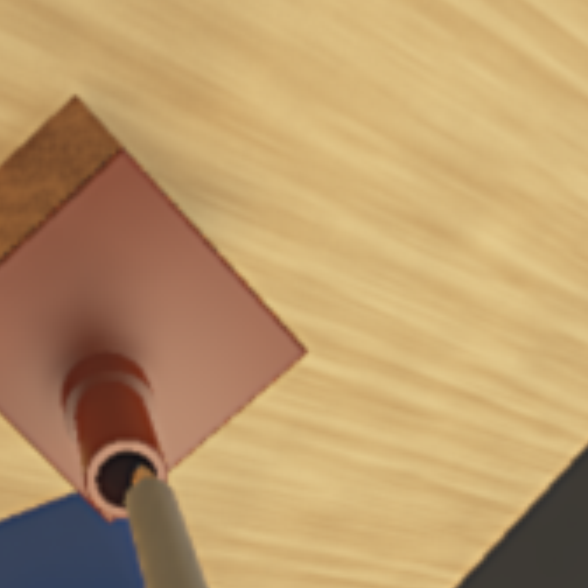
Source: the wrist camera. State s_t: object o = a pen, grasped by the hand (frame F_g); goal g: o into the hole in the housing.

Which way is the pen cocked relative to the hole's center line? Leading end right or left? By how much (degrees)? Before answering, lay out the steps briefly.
Leading end at [139, 465]
30 mm back along its center line: [165, 551]
If it were straight, that would be at [164, 551]
The difference has a component of 1.4 px right
At about 7.79 px/mm, that's 1.4 / 7.79 = 0.2 mm
Its rear end leans asin(0.2 / 30) = 0° that way
So: 0 degrees
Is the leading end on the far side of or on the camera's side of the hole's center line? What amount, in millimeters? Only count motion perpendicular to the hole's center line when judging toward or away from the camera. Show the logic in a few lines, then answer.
Leading end at [139, 465], hole at [126, 479]
Gap along the axis ≈ 10.5 mm
Pushed straight in, it lands at [133, 442]
Its miss has a component of 34.8 px towards the camera
Scale that way ≈ 5.76 px/mm
Offset = 34.8 / 5.76 = 6.0 mm
So: 6.0 mm to the camera's side
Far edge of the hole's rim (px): [134, 507]
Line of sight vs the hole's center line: 23 degrees
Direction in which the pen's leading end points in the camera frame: [-0.02, -0.26, 0.96]
